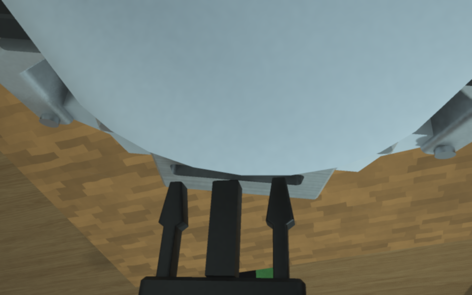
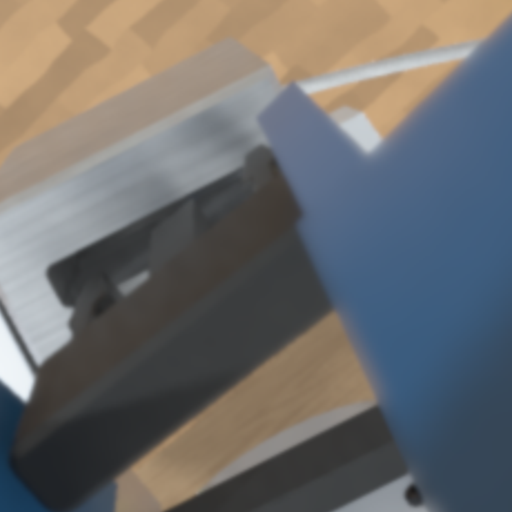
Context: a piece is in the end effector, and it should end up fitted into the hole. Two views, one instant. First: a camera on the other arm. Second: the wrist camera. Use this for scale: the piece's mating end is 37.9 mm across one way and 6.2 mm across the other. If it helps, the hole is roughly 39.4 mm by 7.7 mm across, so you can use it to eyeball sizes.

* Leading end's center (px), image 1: (227, 183)
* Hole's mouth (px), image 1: (236, 175)
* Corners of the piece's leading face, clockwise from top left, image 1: (169, 181), (285, 177), (287, 185), (176, 189)
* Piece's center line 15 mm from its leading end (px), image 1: (224, 234)
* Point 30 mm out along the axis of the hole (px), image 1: (227, 281)
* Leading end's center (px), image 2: (184, 230)
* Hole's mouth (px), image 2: (169, 231)
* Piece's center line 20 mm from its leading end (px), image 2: (186, 274)
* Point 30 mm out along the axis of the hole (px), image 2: (177, 297)
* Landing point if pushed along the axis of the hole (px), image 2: (183, 224)
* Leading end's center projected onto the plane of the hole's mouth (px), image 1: (228, 174)
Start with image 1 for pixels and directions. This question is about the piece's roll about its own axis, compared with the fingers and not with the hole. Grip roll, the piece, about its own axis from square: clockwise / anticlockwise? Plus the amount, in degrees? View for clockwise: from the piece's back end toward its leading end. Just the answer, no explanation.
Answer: 6 degrees clockwise
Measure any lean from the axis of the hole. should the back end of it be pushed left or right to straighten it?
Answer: left
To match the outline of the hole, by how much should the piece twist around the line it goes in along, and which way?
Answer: Clockwise, 12°.
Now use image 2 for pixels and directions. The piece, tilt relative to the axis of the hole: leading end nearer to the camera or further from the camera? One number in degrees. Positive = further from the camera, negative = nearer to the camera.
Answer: -1
